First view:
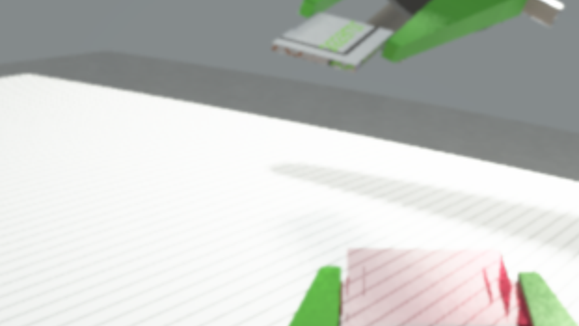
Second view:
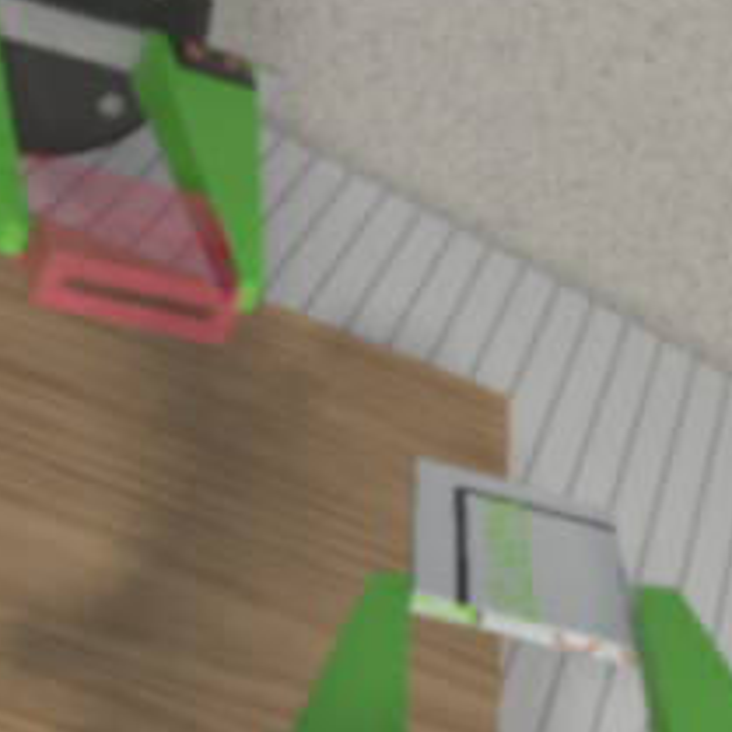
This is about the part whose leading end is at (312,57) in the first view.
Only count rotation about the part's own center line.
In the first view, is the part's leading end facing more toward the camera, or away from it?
Toward
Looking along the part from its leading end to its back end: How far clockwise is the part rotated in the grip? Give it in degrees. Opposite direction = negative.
-13
